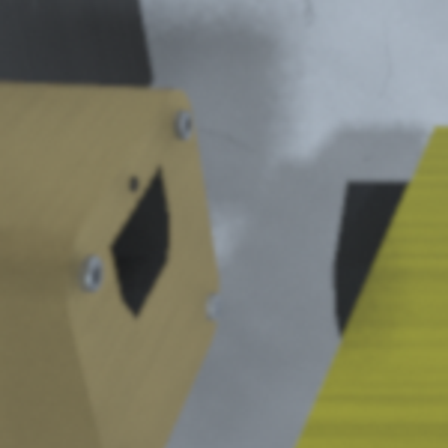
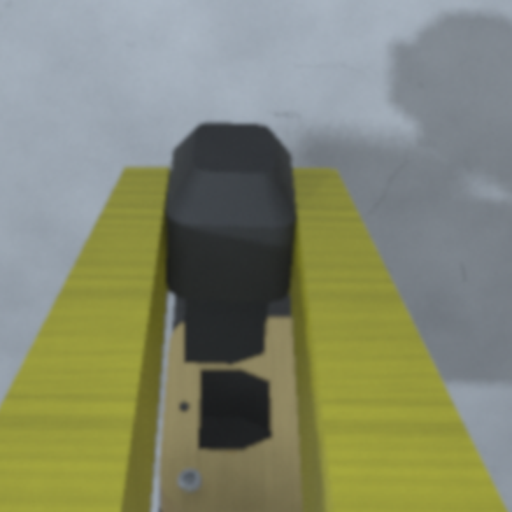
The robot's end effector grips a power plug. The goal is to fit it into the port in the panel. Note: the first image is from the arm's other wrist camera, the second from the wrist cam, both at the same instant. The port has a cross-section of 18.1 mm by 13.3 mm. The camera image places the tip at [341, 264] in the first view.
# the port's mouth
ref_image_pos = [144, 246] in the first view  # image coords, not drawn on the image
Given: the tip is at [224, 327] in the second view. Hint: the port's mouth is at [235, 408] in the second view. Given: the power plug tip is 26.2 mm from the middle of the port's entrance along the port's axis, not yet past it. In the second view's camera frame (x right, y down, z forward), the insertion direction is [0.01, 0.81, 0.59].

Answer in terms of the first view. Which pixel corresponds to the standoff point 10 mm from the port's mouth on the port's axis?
[222, 250]
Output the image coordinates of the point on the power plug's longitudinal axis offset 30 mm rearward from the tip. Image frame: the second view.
[232, 173]
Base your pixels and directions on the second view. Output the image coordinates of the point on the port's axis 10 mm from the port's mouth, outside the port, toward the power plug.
[235, 372]
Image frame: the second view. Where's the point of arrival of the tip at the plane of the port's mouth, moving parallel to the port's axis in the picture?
[224, 426]
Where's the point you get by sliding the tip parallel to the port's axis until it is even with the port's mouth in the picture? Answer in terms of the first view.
[130, 253]
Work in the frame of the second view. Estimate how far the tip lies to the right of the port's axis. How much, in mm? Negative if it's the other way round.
-2.0
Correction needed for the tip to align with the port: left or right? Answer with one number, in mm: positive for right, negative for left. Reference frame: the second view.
2.0
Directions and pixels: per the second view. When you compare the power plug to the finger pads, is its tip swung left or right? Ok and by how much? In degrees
Left, 2°
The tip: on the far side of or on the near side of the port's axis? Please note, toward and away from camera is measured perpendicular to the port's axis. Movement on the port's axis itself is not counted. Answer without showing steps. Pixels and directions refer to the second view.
Near side
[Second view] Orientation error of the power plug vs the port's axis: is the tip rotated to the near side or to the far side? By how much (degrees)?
Near side, 6°
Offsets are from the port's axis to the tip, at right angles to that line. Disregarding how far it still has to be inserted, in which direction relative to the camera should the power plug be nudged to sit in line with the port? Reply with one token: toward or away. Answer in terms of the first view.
away
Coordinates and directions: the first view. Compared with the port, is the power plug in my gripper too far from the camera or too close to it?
It's too close to the camera.
